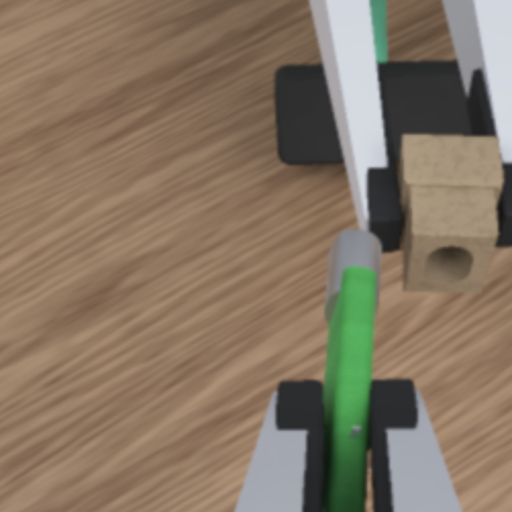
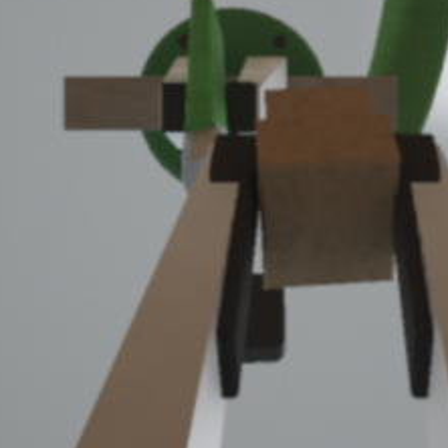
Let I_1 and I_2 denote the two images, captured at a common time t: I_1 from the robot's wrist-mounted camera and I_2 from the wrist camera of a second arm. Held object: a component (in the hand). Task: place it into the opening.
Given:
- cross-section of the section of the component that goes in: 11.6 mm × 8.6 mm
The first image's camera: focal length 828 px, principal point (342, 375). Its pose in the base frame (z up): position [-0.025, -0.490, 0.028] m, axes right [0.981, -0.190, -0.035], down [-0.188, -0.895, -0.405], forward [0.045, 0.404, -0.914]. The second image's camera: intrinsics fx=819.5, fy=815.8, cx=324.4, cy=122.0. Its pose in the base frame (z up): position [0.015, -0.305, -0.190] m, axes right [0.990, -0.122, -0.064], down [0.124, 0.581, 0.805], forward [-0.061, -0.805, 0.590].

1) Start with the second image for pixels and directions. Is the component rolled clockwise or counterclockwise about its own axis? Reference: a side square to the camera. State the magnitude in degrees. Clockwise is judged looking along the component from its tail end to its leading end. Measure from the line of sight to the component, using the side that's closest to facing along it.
Clockwise, 14 degrees
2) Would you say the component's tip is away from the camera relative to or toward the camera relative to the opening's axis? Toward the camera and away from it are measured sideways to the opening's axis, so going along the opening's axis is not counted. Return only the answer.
Away
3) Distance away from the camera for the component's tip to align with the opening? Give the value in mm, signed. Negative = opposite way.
-13.2
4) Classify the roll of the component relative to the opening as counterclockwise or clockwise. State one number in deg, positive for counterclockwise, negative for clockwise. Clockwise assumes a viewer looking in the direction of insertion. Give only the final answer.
-10
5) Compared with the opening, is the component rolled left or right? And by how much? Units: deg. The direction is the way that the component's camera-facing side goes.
Left, 10 degrees
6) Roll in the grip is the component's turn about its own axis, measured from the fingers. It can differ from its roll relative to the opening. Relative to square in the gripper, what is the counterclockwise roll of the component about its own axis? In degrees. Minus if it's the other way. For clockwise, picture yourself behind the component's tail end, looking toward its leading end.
-12
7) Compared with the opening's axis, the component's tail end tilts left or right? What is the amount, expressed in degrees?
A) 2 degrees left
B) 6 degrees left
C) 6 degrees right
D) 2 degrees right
A
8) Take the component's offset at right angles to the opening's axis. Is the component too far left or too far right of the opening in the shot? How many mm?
Left, 18.4 mm
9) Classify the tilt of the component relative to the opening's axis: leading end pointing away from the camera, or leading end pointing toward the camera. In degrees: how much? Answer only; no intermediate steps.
Toward, 3 degrees
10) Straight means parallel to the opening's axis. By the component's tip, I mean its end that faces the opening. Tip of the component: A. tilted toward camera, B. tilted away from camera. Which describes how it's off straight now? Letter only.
A
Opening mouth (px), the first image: (448, 265)
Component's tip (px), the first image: (354, 250)
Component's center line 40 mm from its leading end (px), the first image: (342, 454)
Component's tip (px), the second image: (208, 183)
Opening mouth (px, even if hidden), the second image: (315, 136)
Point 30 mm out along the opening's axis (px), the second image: (302, 55)
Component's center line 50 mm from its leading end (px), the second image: (207, 68)
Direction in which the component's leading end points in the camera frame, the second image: [0.13, 0.47, -0.88]
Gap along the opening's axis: 7.3 mm
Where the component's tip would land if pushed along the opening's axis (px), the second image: (206, 208)
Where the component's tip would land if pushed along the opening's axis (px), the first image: (355, 217)
